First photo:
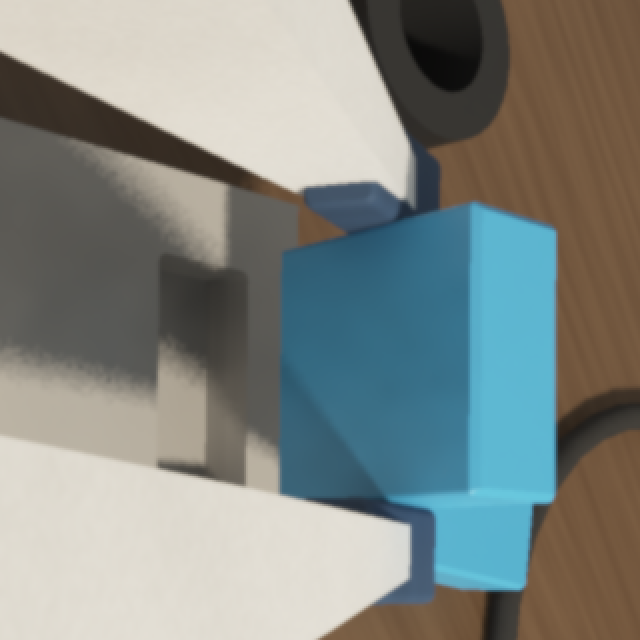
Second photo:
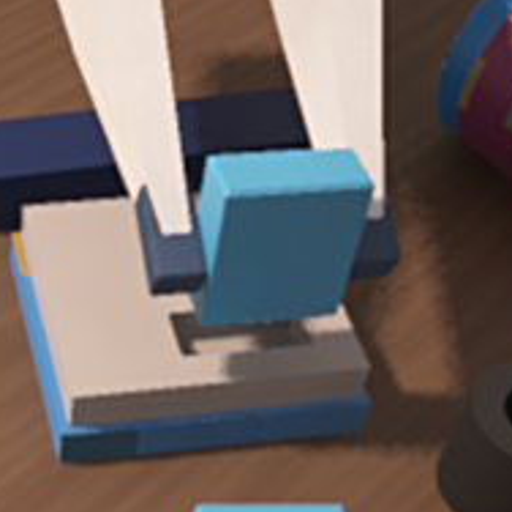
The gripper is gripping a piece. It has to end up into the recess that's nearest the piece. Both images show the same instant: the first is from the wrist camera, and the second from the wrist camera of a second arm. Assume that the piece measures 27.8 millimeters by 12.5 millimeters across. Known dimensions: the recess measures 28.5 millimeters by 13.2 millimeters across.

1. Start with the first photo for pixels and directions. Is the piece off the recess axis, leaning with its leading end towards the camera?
no
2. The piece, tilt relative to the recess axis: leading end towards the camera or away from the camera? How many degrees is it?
away, 4°
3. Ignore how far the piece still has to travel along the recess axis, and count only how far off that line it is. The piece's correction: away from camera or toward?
Toward the camera.
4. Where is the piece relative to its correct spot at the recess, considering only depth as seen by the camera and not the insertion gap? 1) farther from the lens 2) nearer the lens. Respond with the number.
1
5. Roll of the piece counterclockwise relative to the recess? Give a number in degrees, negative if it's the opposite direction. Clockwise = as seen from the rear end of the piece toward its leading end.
0
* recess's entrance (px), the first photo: (203, 387)
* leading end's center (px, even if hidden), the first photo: (319, 385)
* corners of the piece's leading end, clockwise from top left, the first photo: (281, 258), (356, 275), (354, 506), (278, 501)
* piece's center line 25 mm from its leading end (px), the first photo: (487, 359)
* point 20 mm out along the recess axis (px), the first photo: (331, 371)
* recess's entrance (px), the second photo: (240, 328)
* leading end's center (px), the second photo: (259, 303)
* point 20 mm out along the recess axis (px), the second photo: (259, 250)
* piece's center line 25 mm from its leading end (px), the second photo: (287, 189)
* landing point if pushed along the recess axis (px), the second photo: (247, 349)
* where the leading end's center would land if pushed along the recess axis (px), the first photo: (244, 393)
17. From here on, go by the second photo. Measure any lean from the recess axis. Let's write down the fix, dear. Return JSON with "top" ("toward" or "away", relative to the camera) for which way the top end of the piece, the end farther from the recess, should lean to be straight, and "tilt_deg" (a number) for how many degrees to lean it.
{"top": "toward", "tilt_deg": 4}
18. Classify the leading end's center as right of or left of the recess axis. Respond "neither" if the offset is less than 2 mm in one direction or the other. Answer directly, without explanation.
right
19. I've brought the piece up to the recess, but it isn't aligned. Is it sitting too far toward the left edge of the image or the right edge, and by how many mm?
The right edge, 2.7 mm
